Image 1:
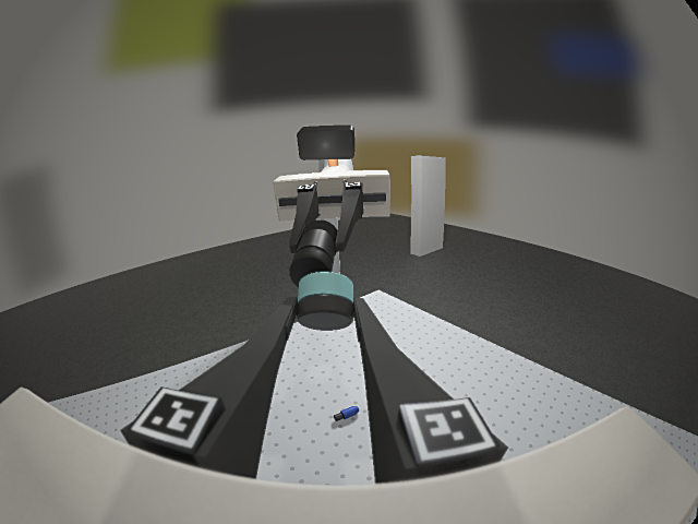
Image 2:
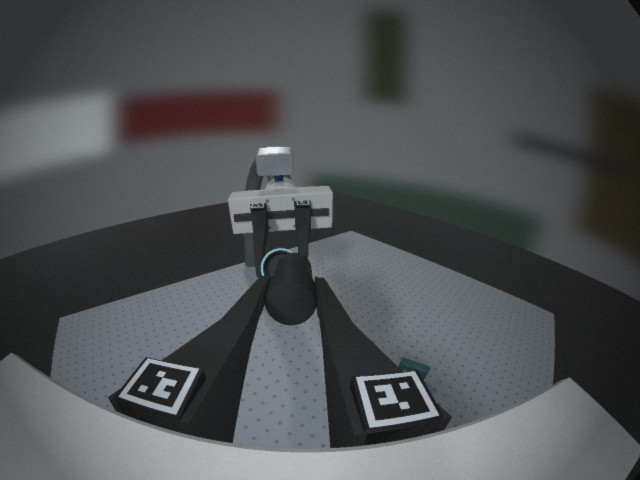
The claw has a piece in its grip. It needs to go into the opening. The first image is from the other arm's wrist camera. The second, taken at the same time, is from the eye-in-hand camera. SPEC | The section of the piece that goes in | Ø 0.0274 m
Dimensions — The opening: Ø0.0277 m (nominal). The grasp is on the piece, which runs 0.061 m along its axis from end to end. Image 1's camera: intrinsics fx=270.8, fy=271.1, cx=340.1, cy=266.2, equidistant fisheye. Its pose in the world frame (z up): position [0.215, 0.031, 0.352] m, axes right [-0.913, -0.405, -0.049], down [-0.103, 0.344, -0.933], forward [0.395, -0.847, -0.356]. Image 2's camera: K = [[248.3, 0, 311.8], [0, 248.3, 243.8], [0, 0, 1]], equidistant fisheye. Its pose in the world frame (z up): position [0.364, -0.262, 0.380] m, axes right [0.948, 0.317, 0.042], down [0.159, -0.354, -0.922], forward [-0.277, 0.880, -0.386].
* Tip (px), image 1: (309, 275)
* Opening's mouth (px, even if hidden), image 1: (326, 285)
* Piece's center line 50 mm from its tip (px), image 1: (319, 241)
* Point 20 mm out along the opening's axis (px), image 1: (326, 257)
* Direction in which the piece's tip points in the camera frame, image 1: [-0.06, 0.51, -0.86]
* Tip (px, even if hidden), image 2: (294, 268)
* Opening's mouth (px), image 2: (280, 267)
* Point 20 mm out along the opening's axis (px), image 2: (279, 263)
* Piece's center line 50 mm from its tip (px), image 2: (291, 295)
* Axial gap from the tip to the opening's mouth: 8.6 mm
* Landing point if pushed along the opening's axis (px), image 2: (294, 270)
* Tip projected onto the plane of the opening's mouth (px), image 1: (308, 287)
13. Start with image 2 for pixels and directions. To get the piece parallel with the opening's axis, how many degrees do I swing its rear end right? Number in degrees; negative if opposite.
2
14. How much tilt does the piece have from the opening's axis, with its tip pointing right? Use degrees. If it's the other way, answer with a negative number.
2
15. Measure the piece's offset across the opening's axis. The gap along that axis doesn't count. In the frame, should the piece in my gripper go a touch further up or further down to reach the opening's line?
up
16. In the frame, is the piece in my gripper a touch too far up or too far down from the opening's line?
down
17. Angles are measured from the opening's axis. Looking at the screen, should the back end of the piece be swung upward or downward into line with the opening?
upward
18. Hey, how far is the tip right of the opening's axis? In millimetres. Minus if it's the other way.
10.9
